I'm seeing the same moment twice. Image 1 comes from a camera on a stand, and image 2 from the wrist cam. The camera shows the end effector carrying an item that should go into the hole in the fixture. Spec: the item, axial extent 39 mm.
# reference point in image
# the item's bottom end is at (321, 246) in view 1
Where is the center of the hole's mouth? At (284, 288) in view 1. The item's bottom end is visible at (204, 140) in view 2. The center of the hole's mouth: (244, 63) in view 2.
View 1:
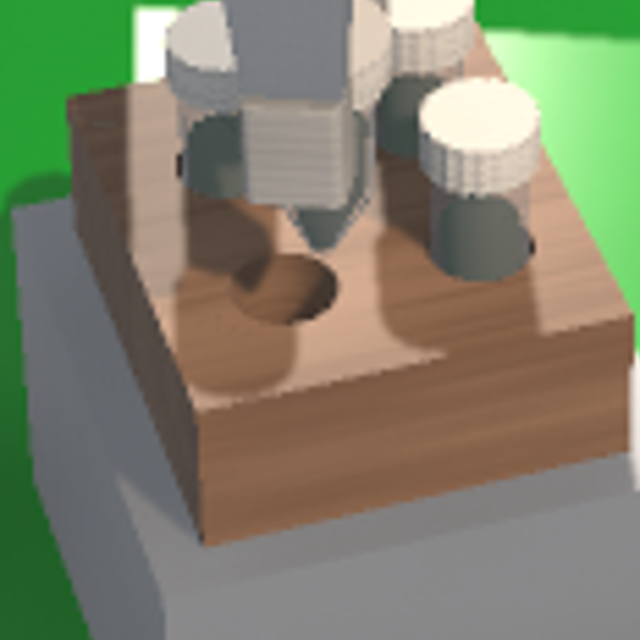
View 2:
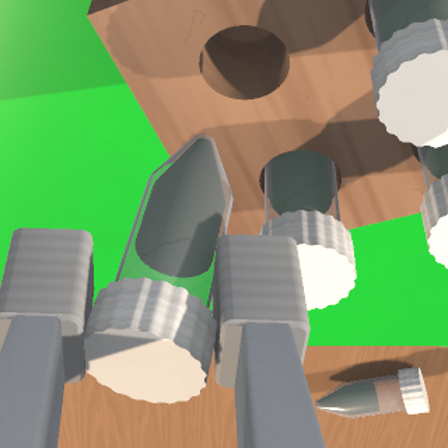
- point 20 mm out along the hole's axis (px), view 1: (280, 166)
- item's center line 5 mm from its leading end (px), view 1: (322, 219)
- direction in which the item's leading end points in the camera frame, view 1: [-0.04, 0.71, 0.71]
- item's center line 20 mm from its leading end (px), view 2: (175, 243)
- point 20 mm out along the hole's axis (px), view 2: (241, 147)
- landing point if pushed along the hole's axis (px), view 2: (208, 92)
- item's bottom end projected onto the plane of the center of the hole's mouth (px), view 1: (324, 319)
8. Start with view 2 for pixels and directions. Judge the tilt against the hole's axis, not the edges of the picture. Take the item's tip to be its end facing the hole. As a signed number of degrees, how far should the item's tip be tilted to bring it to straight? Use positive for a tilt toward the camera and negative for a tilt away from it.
-3°
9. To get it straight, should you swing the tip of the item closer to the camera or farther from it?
farther
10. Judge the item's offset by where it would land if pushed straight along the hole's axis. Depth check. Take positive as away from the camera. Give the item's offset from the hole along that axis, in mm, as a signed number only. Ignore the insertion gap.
+6
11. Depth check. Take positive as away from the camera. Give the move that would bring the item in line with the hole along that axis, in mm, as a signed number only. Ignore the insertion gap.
-6
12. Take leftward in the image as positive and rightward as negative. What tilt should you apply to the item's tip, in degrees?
8°
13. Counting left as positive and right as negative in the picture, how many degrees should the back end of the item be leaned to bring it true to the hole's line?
-8°
